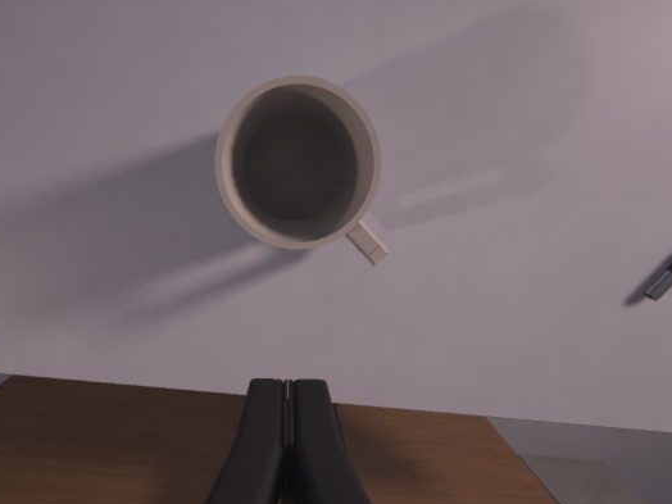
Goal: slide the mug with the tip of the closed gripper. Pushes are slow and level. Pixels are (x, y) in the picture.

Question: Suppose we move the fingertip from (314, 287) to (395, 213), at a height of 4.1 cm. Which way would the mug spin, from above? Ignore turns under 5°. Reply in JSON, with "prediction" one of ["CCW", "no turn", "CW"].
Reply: {"prediction": "CCW"}
